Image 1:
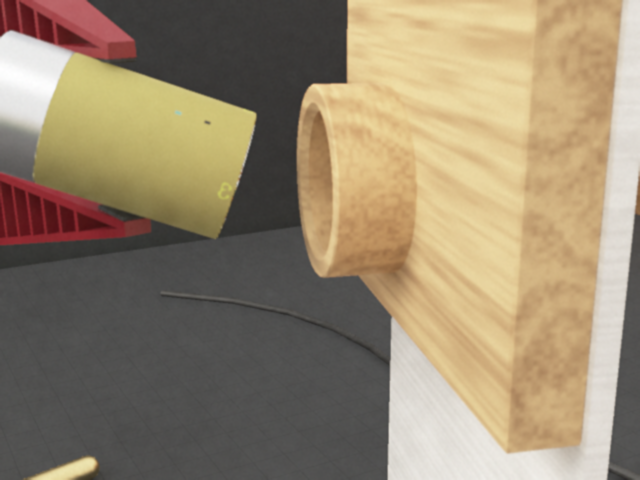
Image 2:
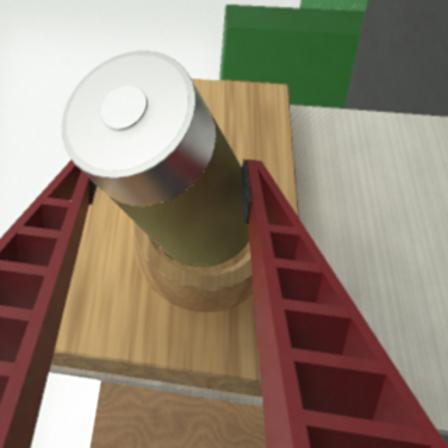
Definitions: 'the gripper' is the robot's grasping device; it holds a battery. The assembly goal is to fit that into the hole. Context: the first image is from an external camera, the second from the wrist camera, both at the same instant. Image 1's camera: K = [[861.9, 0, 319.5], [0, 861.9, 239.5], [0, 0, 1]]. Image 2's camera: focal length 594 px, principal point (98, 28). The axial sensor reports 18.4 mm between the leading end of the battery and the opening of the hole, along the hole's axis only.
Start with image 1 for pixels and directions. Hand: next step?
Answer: Tilt the battery's back end 21° toward the bottom of the picture and 3° nearer to the camera, pivoting on its tip. Move the battery 2.2 mm toward the bottom of the picture and 7.6 mm nearer to the camera. Then slide it straight in.
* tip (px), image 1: (236, 176)
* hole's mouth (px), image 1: (315, 181)
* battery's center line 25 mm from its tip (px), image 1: (139, 145)
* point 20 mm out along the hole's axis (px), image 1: (234, 185)
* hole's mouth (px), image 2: (202, 216)
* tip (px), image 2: (203, 211)
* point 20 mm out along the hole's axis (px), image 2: (206, 185)
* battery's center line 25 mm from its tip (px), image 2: (176, 175)
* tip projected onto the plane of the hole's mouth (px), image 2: (200, 239)
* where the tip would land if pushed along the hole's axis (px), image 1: (308, 173)
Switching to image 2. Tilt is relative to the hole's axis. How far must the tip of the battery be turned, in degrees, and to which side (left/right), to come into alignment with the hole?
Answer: 19 degrees, left
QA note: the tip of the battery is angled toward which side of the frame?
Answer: Right
